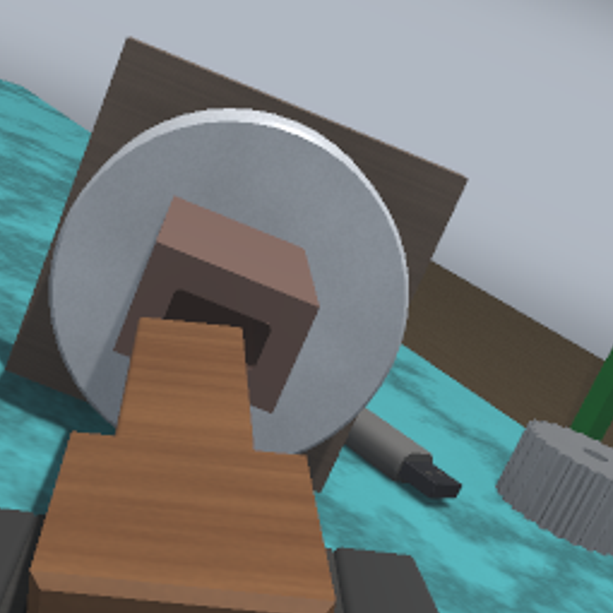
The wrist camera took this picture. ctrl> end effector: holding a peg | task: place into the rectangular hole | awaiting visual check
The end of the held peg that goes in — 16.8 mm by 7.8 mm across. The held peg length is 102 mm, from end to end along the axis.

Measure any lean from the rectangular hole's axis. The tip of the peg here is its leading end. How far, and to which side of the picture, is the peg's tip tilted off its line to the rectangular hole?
2° to the left

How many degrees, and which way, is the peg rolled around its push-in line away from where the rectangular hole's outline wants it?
16° counterclockwise.

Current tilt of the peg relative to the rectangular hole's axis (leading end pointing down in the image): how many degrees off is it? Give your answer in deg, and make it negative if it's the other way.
-2

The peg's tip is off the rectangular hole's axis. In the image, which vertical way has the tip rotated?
Up

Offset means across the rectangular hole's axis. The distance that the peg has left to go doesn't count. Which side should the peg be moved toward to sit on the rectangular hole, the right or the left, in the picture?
right
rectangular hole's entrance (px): (215, 329)
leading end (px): (188, 345)
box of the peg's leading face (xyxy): [133, 316, 243, 374]
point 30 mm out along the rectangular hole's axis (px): (210, 382)
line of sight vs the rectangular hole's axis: 15 deg
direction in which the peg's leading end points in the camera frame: [0.01, -0.32, 0.95]

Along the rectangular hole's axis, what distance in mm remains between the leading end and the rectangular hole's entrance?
Unclear from nearly end-on: roughly 0 to 20 mm. A side view would help.
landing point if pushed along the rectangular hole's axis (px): (190, 332)
